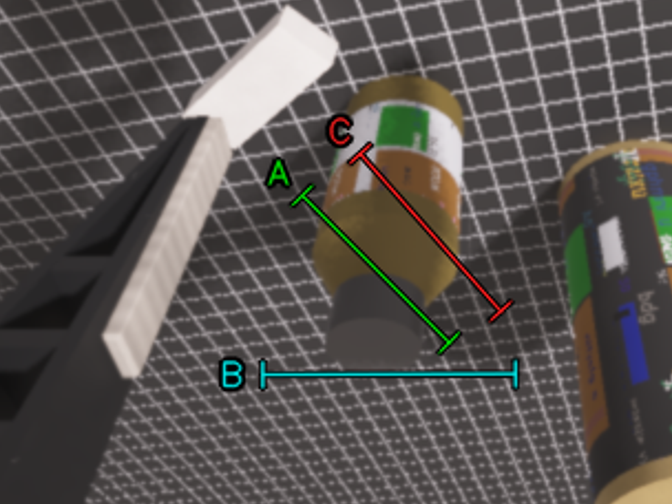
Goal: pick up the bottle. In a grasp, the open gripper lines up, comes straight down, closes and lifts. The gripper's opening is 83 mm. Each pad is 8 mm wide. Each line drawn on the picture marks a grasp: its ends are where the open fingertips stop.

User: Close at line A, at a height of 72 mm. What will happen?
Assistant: It's held firmly, and lifts cleanly.
